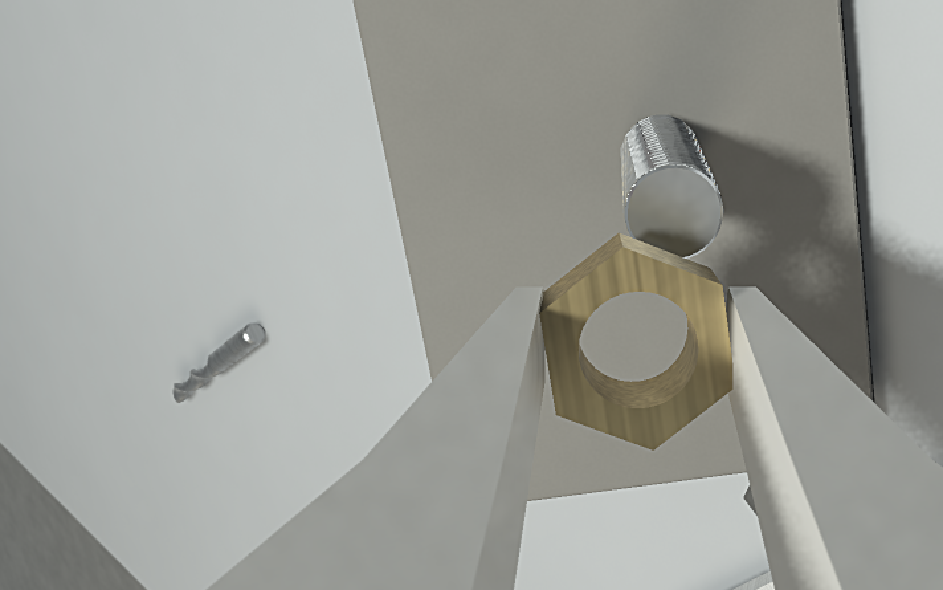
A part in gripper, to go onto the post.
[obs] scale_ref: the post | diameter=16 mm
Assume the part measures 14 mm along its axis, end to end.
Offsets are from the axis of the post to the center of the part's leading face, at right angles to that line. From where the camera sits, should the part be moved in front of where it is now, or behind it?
in front
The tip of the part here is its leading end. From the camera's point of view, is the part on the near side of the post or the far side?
The far side.
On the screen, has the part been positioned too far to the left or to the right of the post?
It has been positioned too far to the left.
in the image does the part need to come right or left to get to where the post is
right
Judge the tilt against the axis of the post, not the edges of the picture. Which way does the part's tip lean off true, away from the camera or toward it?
Away
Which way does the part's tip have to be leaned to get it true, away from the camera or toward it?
Toward
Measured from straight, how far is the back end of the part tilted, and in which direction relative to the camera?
6.3°, toward the camera
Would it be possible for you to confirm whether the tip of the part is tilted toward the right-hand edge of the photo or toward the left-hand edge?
It is tilted toward the left-hand edge.
